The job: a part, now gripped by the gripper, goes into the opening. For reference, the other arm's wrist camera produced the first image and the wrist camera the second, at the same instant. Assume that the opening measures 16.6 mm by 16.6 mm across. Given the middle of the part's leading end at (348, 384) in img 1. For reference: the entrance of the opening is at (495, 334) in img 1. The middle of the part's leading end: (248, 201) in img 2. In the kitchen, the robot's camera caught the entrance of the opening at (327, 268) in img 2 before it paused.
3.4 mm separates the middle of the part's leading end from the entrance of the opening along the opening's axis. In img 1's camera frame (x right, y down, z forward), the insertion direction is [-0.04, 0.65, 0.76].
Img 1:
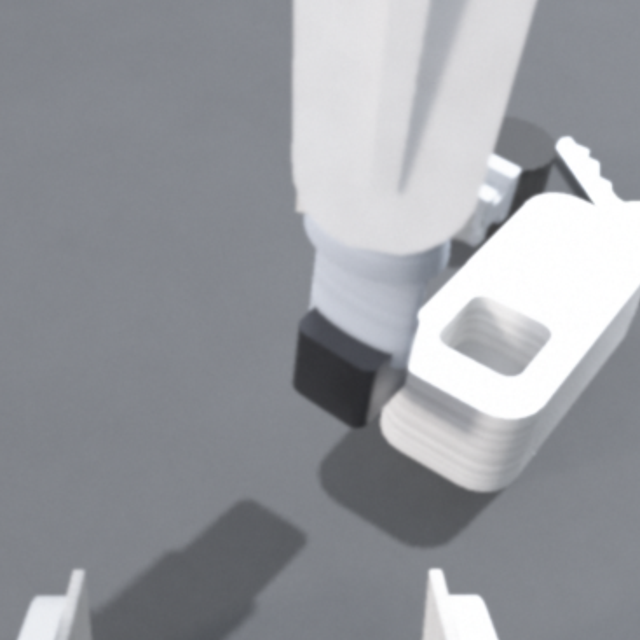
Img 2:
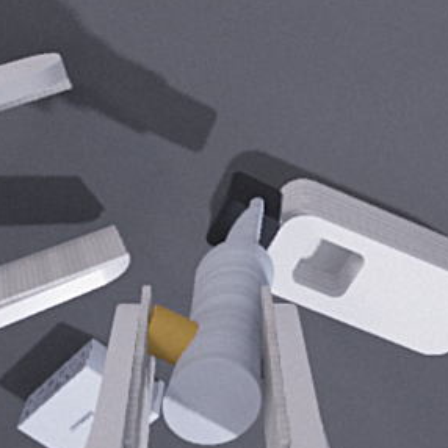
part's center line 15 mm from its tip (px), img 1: (360, 322)
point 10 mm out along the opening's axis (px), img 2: (330, 290)
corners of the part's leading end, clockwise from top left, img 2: (236, 168), (284, 192), (260, 231), (213, 209)
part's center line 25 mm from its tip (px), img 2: (238, 257)
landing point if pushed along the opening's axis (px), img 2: (248, 194)
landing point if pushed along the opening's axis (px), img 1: (346, 398)
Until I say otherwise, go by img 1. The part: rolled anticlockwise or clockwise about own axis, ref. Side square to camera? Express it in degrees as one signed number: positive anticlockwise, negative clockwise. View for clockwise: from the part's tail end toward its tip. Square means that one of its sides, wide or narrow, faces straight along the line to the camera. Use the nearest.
-28
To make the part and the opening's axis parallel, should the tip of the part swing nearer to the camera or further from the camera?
nearer
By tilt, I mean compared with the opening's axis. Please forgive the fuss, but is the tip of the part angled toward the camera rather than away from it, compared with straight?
No
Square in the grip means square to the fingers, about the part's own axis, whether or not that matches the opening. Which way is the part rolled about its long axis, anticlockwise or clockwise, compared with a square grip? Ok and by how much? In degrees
25 degrees clockwise
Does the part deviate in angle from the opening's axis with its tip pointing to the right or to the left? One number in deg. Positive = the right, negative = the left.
-1
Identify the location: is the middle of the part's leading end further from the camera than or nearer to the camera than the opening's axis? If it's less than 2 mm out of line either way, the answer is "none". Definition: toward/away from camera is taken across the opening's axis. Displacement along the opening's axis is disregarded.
nearer
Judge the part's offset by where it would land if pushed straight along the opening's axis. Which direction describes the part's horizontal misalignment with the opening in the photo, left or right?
Left
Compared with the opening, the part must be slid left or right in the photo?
Right
